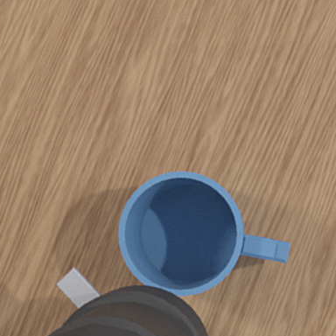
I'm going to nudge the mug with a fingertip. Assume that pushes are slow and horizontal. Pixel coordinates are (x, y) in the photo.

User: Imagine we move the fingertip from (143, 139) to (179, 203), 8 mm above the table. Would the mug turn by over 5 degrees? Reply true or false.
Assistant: false
